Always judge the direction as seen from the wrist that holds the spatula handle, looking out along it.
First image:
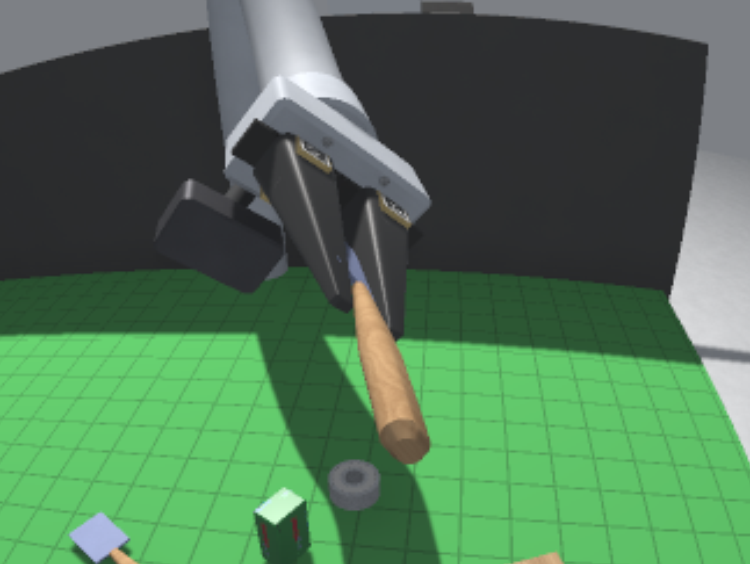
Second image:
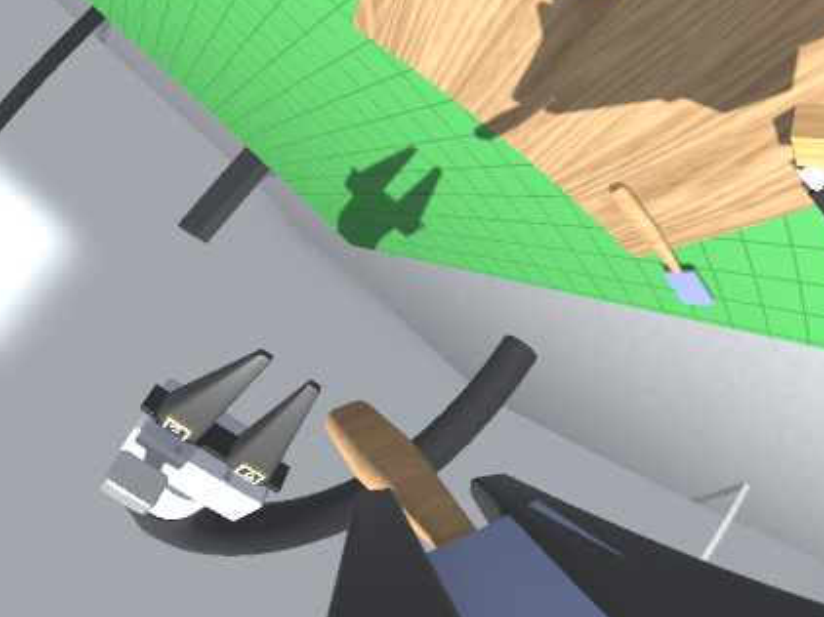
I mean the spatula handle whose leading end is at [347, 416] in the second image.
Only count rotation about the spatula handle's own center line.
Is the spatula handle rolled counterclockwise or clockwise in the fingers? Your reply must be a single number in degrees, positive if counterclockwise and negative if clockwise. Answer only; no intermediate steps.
16
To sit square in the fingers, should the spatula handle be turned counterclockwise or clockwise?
Clockwise
